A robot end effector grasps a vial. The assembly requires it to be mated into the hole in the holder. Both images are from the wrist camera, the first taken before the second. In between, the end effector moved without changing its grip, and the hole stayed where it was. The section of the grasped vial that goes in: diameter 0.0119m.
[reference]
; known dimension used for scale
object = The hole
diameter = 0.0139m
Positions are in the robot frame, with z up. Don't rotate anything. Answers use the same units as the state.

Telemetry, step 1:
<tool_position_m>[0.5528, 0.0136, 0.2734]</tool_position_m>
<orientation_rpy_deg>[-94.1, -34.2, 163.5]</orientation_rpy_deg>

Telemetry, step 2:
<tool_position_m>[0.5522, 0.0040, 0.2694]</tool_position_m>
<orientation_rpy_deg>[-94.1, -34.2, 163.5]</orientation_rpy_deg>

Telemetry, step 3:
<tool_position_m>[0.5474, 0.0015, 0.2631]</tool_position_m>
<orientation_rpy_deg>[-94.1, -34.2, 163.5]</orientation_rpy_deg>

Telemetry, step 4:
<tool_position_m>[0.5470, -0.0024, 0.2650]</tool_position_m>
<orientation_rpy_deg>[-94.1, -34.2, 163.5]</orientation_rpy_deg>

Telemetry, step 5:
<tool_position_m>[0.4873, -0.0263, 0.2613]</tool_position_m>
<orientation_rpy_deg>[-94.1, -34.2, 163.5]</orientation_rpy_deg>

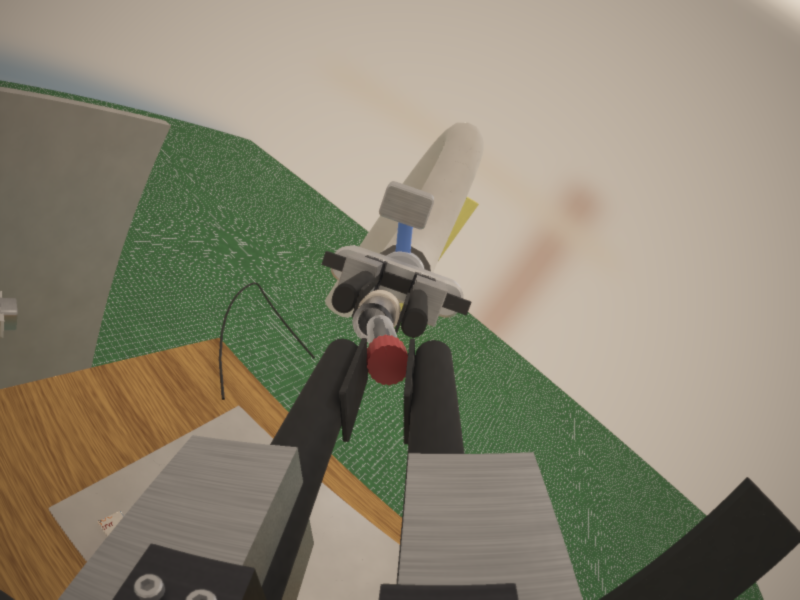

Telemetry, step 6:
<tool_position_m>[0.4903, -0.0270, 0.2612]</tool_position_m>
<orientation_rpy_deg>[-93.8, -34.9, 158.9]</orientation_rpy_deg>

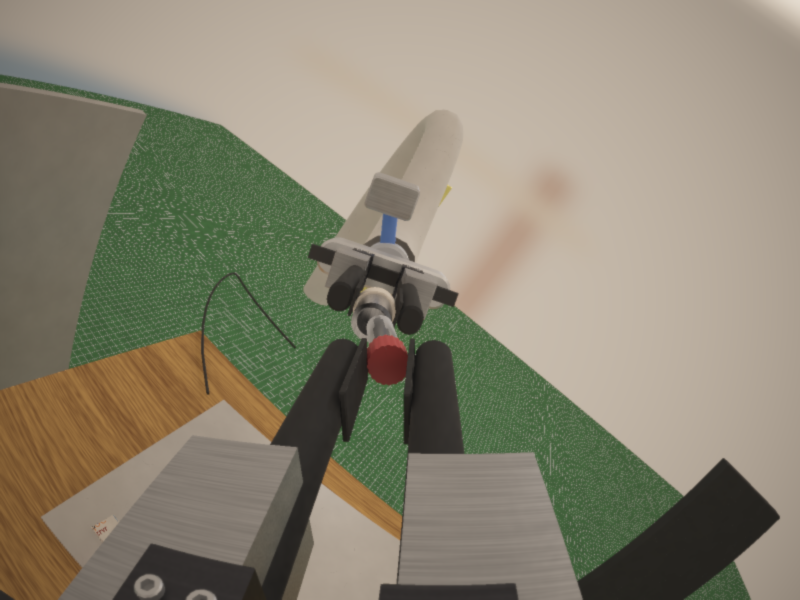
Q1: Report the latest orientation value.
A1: [-93.8, -34.9, 158.9]
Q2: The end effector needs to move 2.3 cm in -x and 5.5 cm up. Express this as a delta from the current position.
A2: [-0.0230, 0.0000, 0.0550]
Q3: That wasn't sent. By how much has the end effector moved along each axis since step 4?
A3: [-0.0567, -0.0246, -0.0038]
